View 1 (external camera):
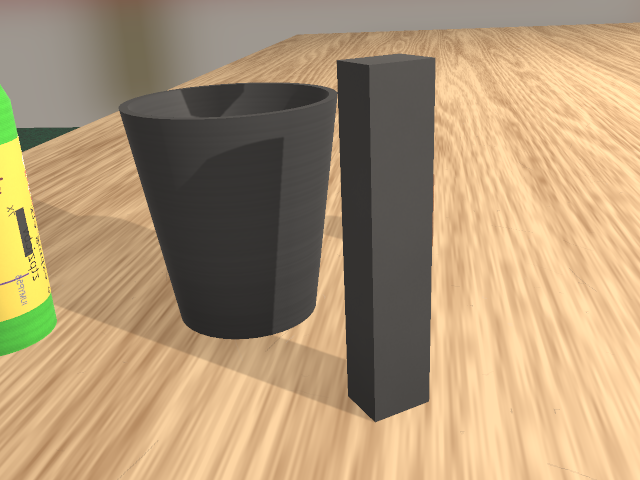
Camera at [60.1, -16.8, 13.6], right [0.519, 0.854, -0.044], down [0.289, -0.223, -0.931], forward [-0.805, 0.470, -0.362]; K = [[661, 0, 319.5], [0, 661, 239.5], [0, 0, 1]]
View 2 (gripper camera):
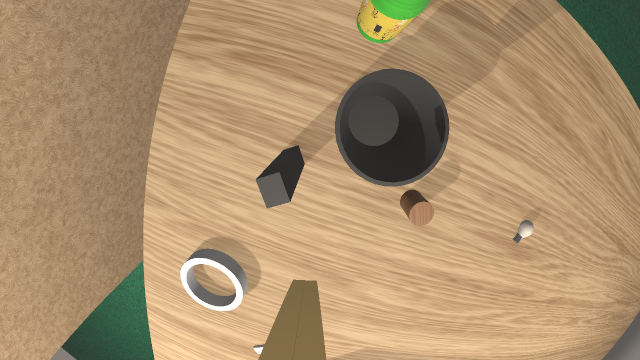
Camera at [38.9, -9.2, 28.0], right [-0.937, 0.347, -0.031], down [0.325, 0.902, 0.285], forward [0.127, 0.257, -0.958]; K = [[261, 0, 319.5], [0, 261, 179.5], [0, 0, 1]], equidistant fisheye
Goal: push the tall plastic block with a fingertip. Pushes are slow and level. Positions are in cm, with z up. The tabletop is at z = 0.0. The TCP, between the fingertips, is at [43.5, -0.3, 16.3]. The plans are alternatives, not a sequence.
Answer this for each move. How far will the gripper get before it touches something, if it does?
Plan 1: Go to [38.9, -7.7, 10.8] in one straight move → All the way
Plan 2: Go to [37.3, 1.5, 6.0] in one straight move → All the way
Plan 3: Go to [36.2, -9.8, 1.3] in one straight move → About 9.1 cm
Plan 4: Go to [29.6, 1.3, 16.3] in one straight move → All the way
